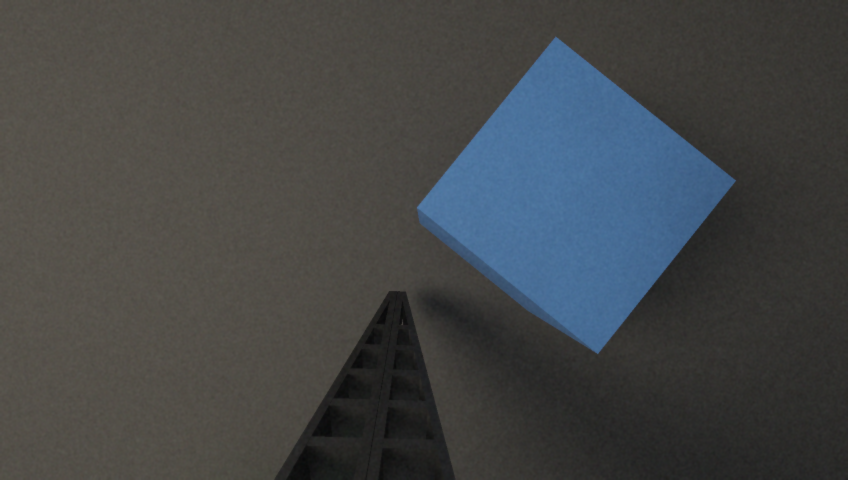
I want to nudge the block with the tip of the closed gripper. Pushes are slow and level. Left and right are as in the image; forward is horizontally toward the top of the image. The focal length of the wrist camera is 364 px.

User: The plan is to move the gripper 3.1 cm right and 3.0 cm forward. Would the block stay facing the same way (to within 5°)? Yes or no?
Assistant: No
